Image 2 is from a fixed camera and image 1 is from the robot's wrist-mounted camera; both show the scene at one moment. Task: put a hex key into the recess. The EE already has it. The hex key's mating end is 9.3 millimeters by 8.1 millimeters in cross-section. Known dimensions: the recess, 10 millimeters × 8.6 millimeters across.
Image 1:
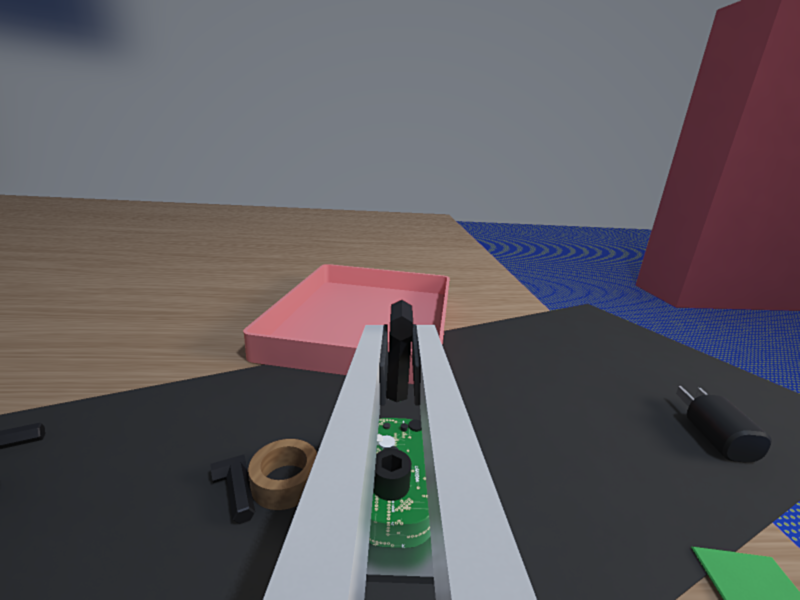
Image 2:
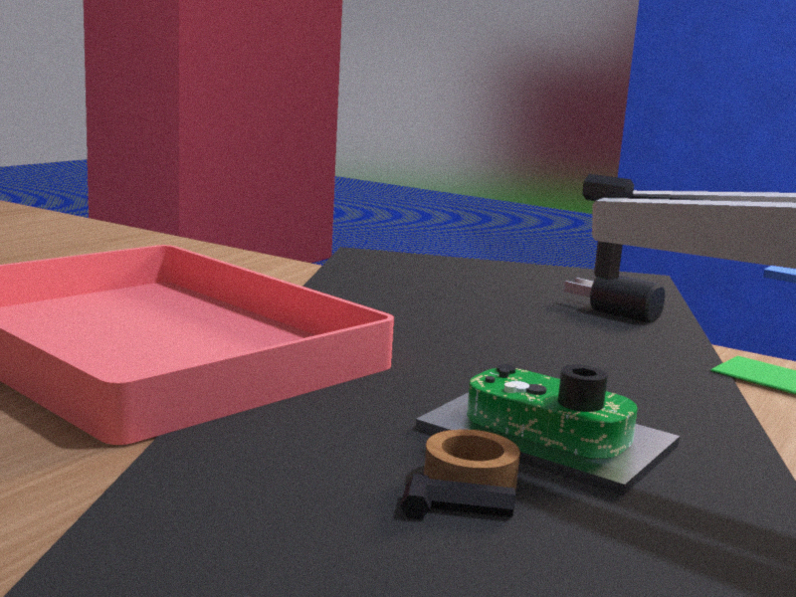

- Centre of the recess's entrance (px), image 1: [391, 462]
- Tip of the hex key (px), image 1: [396, 396]
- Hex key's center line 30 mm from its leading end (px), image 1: [401, 324]
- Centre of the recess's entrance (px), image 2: [584, 372]
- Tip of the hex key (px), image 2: [606, 277]
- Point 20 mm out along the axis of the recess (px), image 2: [590, 319]
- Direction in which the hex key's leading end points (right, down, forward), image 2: [-0.06, 0.96, 0.26]
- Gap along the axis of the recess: 36.6 mm
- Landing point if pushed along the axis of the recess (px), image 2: [594, 374]
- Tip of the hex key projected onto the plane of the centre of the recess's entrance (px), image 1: [392, 469]

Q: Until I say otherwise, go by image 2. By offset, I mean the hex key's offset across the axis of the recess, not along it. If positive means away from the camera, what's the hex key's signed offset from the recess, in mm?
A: -1.2 mm

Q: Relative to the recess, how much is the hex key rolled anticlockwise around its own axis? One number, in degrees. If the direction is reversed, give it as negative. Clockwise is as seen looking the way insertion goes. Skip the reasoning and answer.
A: 0.0

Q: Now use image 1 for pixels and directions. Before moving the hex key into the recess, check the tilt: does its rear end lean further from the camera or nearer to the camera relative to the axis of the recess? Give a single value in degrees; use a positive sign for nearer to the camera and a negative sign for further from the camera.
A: -0.2
